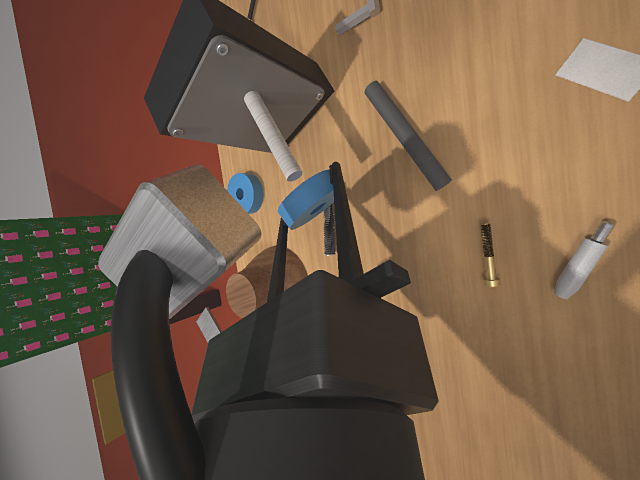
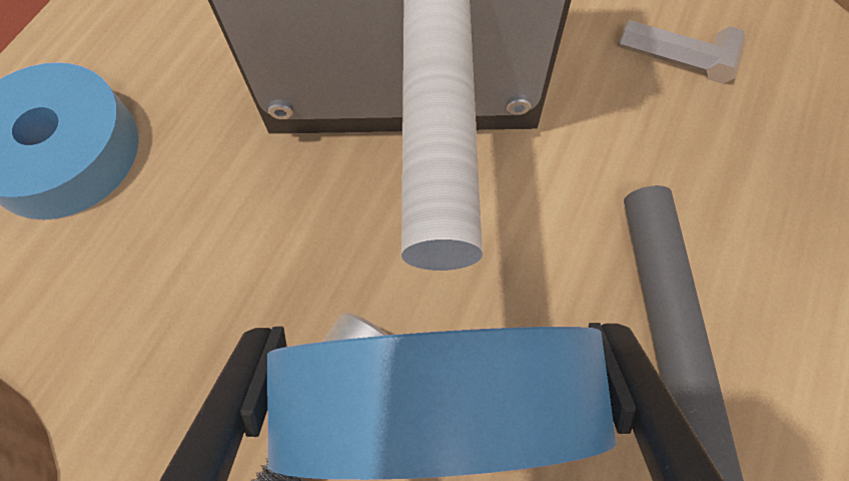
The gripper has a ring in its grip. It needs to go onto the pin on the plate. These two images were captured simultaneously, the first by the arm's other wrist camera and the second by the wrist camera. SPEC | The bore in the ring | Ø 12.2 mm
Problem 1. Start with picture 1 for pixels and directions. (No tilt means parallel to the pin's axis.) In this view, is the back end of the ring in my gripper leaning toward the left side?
No
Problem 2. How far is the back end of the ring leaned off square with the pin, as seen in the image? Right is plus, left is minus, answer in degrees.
9°
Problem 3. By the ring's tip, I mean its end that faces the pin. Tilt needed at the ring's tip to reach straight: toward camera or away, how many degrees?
Away, 7°
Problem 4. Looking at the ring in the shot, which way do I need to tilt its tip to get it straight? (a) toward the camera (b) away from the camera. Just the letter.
b
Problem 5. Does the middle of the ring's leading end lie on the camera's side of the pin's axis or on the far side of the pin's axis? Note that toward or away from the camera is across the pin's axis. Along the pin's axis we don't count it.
far side
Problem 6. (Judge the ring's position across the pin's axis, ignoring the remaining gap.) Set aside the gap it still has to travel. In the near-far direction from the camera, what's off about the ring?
It's too far from the camera.
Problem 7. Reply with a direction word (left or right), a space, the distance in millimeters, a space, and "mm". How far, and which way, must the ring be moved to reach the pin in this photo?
left 0.7 mm
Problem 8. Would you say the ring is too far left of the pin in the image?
No
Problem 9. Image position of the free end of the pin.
(294, 176)
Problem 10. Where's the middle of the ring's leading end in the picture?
(305, 192)
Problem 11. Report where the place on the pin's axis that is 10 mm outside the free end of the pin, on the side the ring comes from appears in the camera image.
(302, 189)
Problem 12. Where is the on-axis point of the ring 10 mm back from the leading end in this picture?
(314, 204)
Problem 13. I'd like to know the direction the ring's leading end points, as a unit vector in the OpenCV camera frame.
[-0.60, -0.79, 0.08]
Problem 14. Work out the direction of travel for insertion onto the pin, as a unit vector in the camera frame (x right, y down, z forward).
[-0.47, -0.86, 0.20]
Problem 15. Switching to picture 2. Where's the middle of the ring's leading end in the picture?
(433, 343)
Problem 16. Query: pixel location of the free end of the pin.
(441, 255)
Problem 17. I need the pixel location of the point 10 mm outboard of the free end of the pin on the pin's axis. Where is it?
(443, 327)
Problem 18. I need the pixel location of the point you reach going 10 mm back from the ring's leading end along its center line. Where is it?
(439, 422)
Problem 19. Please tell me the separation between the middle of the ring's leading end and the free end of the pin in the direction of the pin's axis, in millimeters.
11.2 mm
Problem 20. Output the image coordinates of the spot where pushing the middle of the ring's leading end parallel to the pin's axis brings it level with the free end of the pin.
(432, 264)
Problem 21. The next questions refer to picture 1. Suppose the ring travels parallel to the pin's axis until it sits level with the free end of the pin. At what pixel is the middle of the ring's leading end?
(297, 177)
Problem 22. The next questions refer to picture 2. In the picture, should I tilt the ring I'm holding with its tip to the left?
No
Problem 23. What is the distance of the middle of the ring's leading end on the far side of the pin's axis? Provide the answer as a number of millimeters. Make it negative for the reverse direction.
+3.3
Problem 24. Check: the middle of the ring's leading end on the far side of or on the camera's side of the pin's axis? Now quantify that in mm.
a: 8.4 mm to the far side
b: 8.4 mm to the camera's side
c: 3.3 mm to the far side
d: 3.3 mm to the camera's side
c
